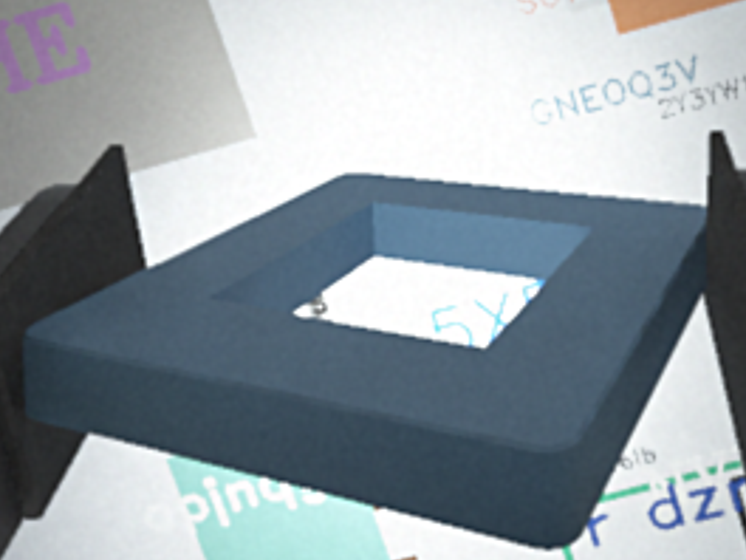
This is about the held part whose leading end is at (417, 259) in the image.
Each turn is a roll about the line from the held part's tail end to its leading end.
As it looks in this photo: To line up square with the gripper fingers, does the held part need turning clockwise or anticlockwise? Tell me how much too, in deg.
21 degrees anticlockwise
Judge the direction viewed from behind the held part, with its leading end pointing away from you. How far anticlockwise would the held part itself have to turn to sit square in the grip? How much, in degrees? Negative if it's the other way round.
-21
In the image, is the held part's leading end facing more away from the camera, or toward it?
Toward
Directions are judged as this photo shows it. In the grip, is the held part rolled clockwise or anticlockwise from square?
Clockwise
